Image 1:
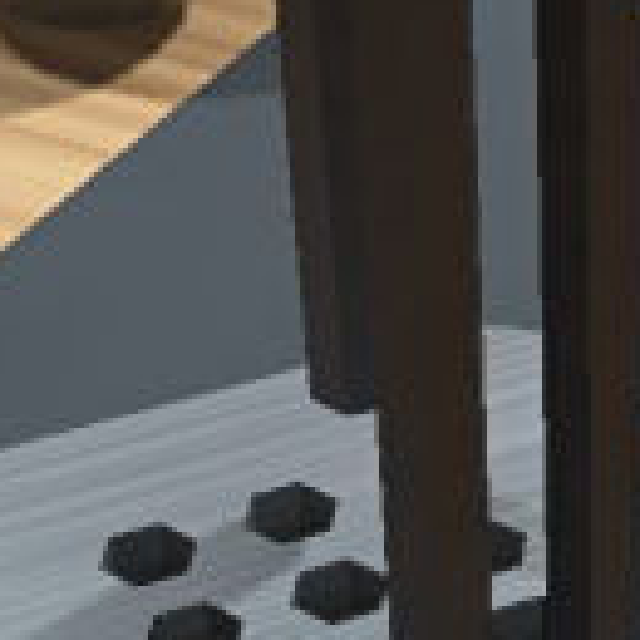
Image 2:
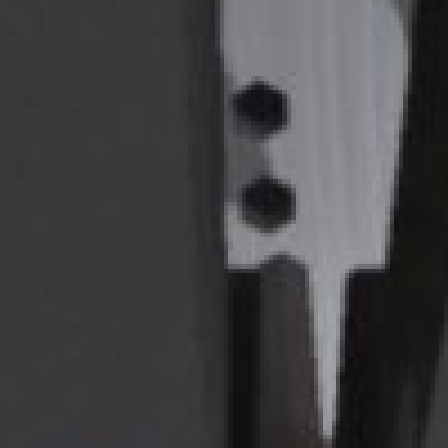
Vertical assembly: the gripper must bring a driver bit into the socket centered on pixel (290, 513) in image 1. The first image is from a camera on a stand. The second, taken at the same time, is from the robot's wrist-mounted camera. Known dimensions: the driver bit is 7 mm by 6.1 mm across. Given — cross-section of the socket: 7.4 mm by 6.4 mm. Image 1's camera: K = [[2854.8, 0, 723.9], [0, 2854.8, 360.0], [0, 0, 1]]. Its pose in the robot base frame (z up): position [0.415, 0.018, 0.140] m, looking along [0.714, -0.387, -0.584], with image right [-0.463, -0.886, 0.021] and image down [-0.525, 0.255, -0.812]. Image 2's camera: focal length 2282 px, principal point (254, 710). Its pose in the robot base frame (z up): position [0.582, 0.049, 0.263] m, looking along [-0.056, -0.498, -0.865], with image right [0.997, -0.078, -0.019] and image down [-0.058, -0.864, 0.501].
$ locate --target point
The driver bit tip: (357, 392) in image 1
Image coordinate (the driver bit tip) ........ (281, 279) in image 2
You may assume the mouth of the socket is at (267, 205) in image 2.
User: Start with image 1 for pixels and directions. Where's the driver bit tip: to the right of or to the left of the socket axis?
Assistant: Right
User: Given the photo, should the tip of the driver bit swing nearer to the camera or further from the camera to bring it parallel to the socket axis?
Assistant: Further
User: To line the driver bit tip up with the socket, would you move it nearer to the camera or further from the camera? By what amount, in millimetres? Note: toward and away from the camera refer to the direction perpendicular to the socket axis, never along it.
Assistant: Nearer, 3 mm
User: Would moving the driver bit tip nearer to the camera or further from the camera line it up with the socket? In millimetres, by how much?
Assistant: Nearer, 3 mm
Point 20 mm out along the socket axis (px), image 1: (271, 286)
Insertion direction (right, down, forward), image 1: [-0.02, 0.81, 0.58]
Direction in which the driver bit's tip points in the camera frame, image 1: [-0.01, 0.83, 0.56]
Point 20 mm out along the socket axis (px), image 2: (264, 262)
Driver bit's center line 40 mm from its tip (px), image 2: (289, 417)
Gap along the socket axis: 8 mm
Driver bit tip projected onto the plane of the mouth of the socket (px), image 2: (281, 256)
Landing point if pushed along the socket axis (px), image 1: (363, 481)
